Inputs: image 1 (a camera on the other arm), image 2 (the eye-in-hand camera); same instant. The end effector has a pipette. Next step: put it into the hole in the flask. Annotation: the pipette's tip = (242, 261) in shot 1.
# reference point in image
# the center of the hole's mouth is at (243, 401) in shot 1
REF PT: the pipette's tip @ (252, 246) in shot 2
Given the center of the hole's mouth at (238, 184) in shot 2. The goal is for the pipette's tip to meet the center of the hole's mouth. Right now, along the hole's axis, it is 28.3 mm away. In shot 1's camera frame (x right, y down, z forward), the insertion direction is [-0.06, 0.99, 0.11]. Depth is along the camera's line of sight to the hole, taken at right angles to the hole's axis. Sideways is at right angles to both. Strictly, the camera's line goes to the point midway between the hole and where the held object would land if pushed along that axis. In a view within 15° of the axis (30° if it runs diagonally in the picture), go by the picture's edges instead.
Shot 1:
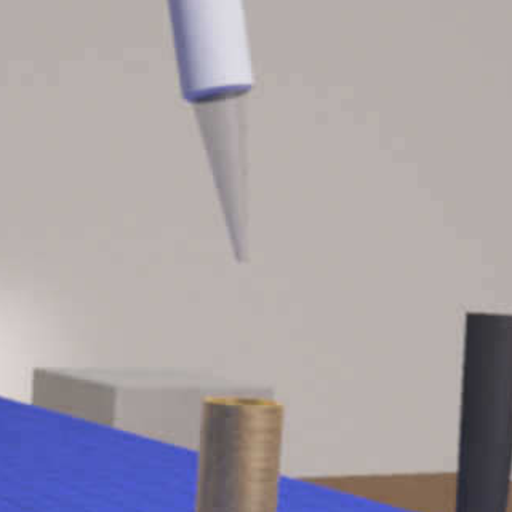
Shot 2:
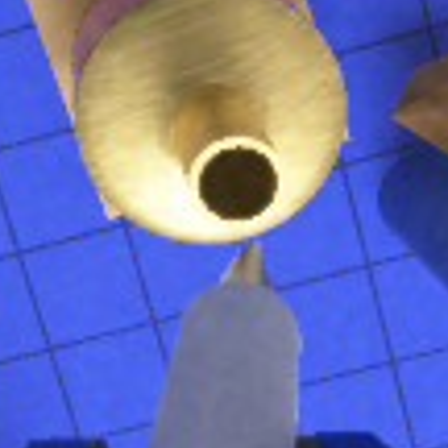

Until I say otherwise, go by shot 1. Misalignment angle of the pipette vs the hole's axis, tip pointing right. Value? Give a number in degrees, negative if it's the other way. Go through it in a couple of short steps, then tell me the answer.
Tip at (242, 261)
50 mm back along its center line: (205, 11)
If it were straight, that would be at (259, 7)
The difference has a component of 53.3 px left
At about 5.07 px/mm, that's 53.3 / 5.07 = 10.5 mm
Its rear end leans asin(10.5 / 50) = 12° that way, so its tip points right
Final answer: 12
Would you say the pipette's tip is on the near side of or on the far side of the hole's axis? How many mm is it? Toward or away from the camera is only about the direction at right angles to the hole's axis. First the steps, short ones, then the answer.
Shot 1: tip at (242, 261), hole at (243, 401)
Shot 2: tip at (252, 246), hole at (238, 184)
Let g be the gap along the axis, d the offset away from shot 1's camera, and s the offset to the right in shot 1
s ≈ -2.1 mm
In shot 1 it looks 28.2 mm out along the axis: 1.0 g + 0.1 d = 28.2
In shot 2 it looks 9.1 mm out along the axis: 0.37 g - 0.7 d + 0.61 s = 9.1
Solving: g = 28.2 mm, d = 0.1 mm
Final answer: Far side, 0.1 mm
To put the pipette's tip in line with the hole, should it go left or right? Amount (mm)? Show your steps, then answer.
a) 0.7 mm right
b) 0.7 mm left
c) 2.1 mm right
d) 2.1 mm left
Tip at (242, 261), hole at (243, 401)
Gap along the axis ≈ 28.3 mm
Pushed straight in, it lands at (233, 400)
Its miss has a component of 10.1 px left
Scale that way ≈ 4.92 px/mm
Offset = 10.1 / 4.92 = 2.1 mm
Final answer: c
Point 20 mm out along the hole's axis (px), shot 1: (249, 303)
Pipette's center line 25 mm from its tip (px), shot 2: (243, 308)
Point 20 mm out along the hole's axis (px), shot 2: (256, 229)
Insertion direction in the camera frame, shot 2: [0.03, -0.25, 0.97]
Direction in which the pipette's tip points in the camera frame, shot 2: [0.23, -0.18, 0.96]
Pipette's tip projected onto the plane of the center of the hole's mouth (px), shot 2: (226, 180)
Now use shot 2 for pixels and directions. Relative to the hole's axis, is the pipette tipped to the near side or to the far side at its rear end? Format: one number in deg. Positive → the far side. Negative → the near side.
-8
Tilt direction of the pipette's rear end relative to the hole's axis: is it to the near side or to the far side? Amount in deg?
Near side, 8°
